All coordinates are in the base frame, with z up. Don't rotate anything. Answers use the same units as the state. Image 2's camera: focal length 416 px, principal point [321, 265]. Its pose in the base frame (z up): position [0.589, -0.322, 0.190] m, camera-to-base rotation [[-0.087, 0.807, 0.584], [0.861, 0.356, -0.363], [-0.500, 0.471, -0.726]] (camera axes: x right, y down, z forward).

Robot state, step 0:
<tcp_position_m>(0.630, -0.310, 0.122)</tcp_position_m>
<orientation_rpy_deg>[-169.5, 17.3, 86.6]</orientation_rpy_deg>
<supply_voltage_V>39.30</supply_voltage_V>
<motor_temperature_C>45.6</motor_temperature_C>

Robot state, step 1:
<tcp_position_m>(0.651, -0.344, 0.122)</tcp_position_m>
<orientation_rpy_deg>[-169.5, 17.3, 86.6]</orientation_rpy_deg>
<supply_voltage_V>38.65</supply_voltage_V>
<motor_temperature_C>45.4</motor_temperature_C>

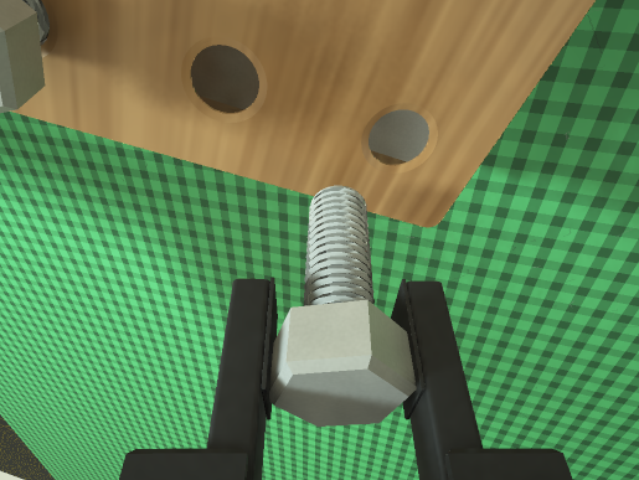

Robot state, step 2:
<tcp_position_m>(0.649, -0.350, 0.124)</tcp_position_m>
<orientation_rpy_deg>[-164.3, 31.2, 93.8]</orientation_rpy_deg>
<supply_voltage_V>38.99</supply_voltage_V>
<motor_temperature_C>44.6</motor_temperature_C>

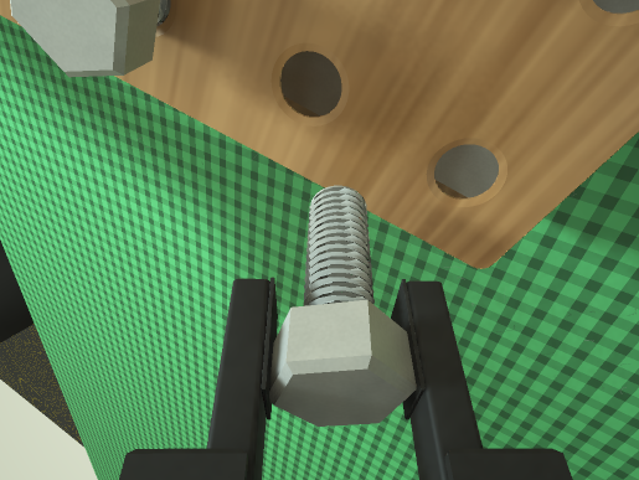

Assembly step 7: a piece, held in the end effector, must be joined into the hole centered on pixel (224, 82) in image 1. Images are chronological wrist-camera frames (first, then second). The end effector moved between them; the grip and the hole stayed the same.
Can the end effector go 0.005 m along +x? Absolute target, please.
(0.654, -0.350, 0.124)
